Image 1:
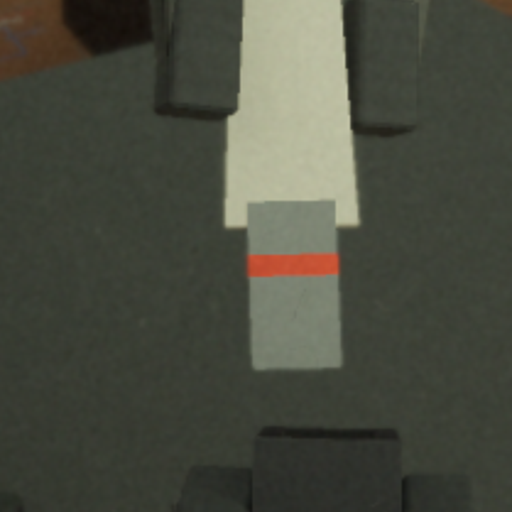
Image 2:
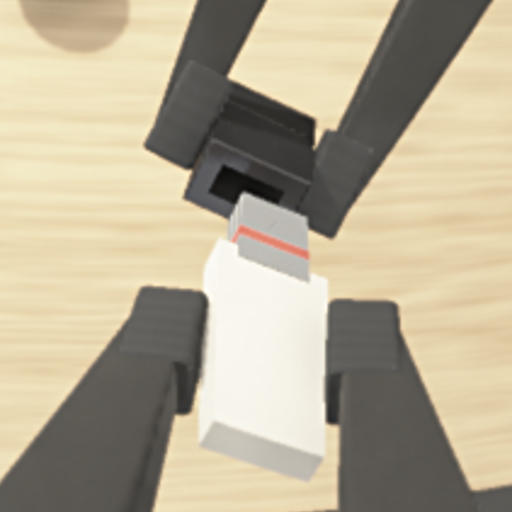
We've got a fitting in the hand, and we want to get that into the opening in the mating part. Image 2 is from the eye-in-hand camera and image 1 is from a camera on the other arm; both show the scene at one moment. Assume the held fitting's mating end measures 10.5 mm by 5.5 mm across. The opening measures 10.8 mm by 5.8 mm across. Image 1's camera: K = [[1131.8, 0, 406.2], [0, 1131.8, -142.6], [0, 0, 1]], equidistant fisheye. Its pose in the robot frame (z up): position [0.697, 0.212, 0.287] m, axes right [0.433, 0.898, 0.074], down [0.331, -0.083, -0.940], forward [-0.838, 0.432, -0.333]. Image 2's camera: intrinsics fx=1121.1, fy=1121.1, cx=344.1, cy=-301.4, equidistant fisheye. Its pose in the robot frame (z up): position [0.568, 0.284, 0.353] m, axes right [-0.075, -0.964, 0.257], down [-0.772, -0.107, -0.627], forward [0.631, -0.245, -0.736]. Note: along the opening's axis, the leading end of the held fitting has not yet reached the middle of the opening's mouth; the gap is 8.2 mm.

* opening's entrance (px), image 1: (328, 433)
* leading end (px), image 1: (297, 367)
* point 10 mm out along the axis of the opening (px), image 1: (330, 353)
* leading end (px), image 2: (267, 218)
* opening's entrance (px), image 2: (246, 192)
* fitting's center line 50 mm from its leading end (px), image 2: (262, 413)
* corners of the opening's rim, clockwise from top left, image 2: (222, 163), (285, 191), (269, 220), (207, 192)
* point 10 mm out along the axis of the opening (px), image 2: (240, 219)
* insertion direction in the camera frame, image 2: [0.00, 0.01, 1.00]
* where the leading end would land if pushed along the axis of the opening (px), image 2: (271, 196)
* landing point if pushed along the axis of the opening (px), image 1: (296, 433)
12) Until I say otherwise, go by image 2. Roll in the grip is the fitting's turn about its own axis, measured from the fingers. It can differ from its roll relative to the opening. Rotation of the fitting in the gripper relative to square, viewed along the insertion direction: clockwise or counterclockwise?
Clockwise
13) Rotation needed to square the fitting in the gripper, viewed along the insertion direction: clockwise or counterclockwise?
Counterclockwise
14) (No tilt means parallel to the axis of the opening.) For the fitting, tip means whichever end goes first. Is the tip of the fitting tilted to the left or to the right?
The tip is tilted to the left.
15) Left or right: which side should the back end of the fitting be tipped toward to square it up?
Left
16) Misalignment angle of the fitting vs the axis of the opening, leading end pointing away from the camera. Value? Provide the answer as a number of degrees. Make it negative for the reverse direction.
-1
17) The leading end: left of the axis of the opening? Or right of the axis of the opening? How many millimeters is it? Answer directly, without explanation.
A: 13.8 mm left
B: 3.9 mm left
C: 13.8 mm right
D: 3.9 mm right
D
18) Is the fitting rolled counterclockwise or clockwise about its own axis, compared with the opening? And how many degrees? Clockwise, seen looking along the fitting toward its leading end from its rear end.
counterclockwise, 1 degree
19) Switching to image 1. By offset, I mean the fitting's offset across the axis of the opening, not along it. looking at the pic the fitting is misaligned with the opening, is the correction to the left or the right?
to the right
